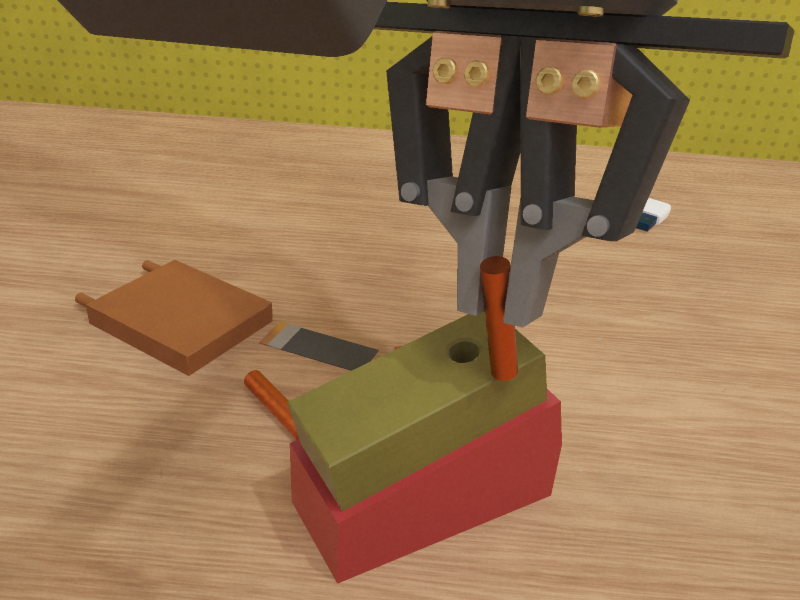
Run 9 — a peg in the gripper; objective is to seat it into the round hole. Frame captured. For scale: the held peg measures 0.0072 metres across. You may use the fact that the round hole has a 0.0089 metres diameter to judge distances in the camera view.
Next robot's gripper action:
Move the peg 10.4 mm left and 12.1 mm away from the camera. Then slide it straight in.
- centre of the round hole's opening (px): (463, 350)
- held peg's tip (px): (504, 371)
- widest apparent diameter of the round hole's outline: 31 px
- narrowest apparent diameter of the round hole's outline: 21 px
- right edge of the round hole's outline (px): (479, 348)
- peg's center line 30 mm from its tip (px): (496, 283)
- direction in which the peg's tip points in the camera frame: [0.14, 0.76, 0.63]
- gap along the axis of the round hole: 1.9 mm
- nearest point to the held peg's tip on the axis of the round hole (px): (463, 345)
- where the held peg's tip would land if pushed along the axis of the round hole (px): (504, 376)
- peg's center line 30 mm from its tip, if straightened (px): (496, 282)
